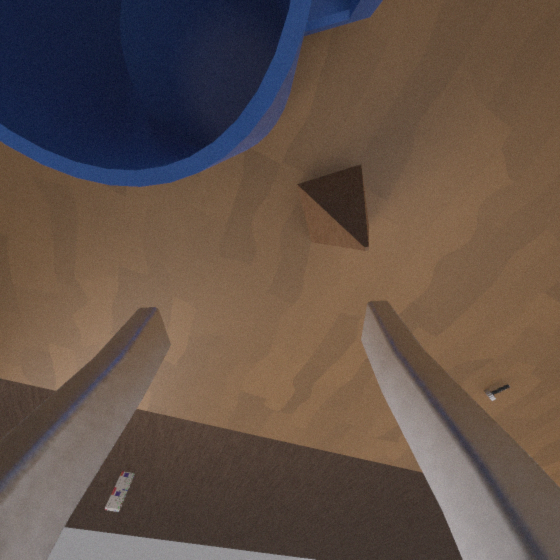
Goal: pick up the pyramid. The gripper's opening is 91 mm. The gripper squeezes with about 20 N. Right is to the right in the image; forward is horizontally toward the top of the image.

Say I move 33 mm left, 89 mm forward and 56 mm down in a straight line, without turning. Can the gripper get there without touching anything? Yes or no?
No
